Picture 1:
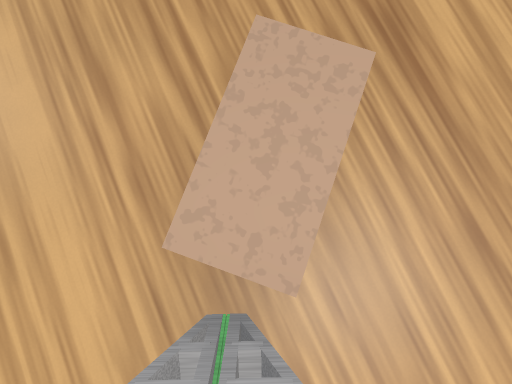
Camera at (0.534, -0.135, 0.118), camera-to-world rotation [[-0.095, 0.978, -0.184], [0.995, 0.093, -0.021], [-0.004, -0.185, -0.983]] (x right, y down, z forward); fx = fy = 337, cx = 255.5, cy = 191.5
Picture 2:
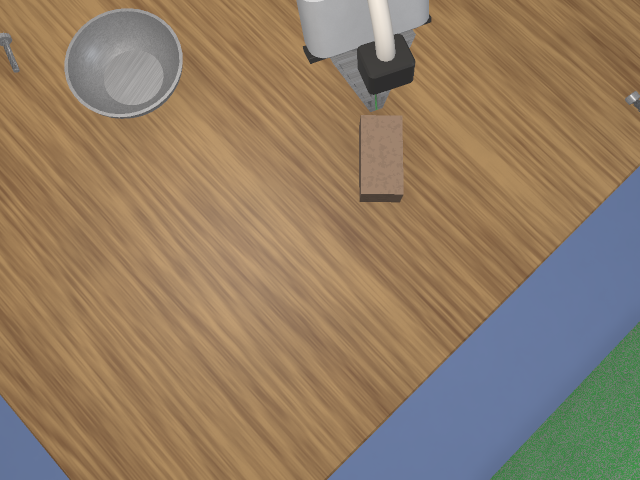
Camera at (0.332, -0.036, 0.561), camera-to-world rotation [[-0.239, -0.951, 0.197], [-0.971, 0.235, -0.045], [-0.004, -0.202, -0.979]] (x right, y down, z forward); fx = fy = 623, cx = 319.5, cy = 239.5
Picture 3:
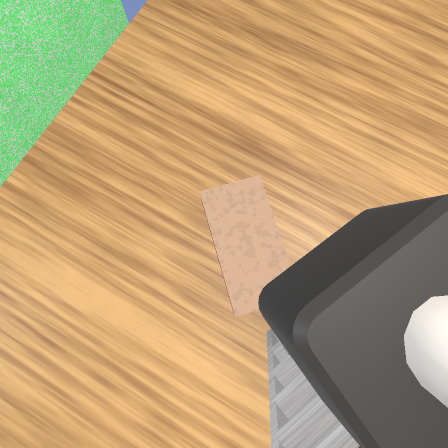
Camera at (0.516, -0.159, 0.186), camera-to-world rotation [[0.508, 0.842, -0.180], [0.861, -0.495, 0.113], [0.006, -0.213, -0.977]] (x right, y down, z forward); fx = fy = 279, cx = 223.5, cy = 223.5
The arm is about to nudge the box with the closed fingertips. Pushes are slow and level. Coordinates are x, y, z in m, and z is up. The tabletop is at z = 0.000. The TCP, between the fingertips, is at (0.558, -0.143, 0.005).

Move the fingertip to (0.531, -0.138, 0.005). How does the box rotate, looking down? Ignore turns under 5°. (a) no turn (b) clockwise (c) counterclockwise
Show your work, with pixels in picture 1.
The push goes from (227, 330) to (250, 247).
In picture 1, it goes mostly up.
The center of mass is at (272, 158). Projected to the push's height, it's at (271, 165).
The push's line passes through the center of mass.
Pushing up, through the center of mass, slides it with almost no turn.
Answer: a
